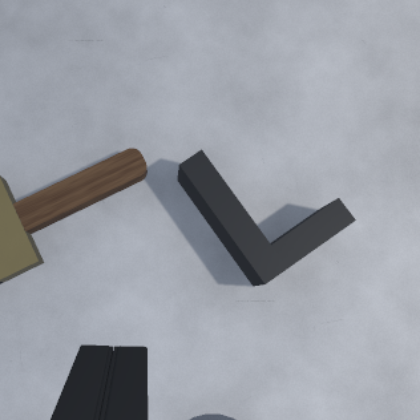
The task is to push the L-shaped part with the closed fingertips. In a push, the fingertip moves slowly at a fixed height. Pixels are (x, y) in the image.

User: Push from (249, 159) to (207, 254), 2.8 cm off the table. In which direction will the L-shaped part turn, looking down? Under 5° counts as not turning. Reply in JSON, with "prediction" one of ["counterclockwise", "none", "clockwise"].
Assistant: {"prediction": "counterclockwise"}

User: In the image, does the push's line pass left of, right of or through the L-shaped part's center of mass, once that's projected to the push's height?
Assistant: Left of it

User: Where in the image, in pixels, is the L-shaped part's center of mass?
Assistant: (255, 226)

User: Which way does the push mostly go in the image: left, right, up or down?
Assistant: down
